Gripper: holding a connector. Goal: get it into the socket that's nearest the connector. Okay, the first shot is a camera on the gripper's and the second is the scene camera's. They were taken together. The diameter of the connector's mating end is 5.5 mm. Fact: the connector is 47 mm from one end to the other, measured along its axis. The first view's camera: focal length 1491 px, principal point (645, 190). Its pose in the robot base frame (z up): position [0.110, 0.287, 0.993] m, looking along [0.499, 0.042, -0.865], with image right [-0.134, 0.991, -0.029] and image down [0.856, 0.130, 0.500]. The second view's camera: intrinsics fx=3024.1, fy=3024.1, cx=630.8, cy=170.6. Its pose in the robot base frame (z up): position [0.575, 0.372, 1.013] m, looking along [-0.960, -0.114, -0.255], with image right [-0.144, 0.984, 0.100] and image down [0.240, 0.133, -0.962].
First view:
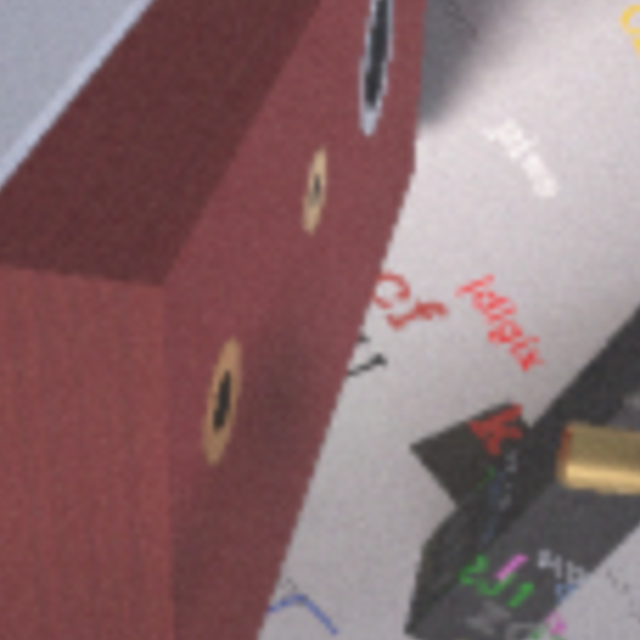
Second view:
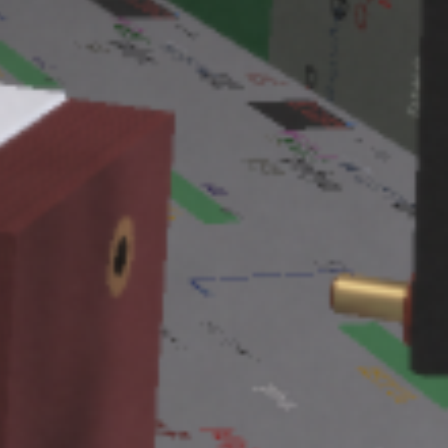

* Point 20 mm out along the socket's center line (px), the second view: (264, 277)
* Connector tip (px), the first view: (559, 453)
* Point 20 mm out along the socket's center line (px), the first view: (450, 430)
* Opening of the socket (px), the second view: (120, 256)

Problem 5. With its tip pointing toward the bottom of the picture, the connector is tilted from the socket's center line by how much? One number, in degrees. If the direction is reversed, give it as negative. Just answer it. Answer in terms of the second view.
0

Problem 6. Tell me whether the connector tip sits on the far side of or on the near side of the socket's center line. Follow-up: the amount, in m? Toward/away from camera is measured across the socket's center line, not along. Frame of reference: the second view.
0.0012 m to the near side

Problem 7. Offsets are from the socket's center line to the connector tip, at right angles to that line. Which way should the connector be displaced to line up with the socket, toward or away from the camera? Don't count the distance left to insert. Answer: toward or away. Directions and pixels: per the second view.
away
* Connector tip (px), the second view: (332, 292)
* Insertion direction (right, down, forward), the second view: [-0.98, -0.13, 0.11]
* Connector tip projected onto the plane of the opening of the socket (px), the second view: (117, 261)
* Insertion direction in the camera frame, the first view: [-0.99, -0.13, -0.04]
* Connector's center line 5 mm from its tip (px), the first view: (615, 460)
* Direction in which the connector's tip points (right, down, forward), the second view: [-0.98, -0.14, 0.11]
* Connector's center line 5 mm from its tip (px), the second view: (369, 297)
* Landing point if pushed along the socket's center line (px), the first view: (223, 411)
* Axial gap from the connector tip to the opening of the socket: 0.0297 m
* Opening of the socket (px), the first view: (222, 401)

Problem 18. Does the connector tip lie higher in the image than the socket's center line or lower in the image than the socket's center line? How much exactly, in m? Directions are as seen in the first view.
0.0008 m lower
